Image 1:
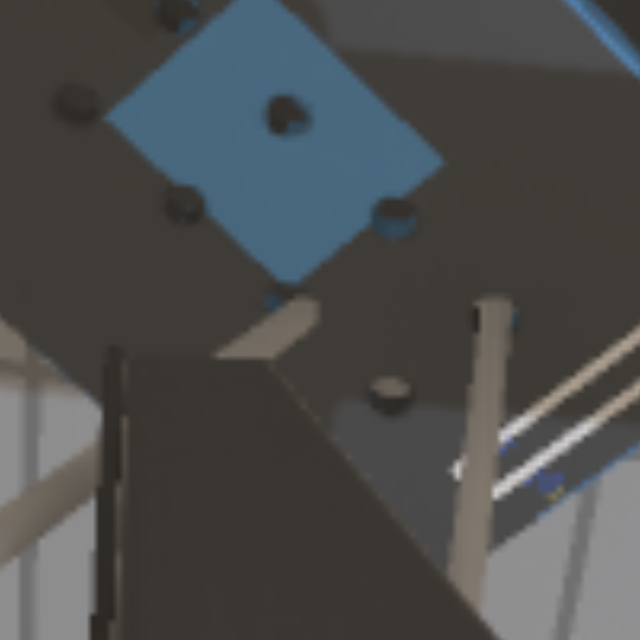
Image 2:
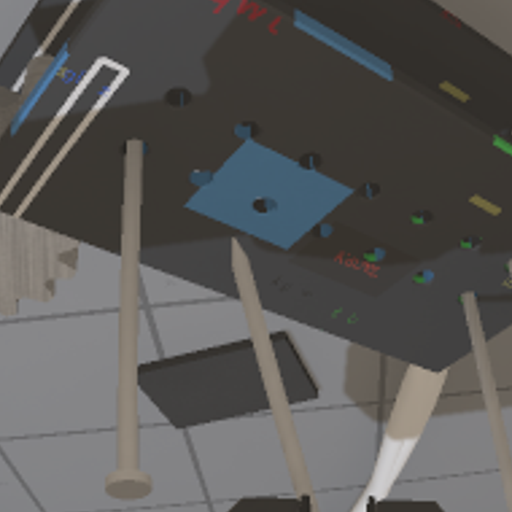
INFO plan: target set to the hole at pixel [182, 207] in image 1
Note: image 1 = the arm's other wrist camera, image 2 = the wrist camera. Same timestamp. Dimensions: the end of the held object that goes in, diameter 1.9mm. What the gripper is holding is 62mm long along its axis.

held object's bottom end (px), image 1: (315, 303)
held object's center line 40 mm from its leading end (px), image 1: (47, 502)
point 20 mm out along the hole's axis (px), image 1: (116, 385)
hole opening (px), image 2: (310, 162)
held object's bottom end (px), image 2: (233, 237)
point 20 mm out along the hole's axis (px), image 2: (328, 304)
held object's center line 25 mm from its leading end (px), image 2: (295, 460)
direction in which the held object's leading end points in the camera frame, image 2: [-0.29, -0.93, 0.22]
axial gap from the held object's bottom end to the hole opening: 9.7 mm
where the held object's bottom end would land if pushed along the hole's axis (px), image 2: (230, 172)
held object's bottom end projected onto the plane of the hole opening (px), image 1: (335, 221)
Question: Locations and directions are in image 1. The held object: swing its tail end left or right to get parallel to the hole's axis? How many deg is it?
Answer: right, 13°
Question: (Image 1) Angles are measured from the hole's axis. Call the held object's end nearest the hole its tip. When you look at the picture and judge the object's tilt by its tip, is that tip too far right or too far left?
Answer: The tip is too far right.
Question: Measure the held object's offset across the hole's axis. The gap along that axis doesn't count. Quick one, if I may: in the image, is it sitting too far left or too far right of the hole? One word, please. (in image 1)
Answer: right
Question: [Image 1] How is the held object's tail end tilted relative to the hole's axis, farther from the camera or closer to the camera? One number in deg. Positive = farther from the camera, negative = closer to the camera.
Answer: -15
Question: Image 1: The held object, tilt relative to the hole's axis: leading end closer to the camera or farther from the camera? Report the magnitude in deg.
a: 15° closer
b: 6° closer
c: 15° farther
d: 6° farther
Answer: c
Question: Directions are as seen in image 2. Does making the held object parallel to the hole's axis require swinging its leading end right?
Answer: yes
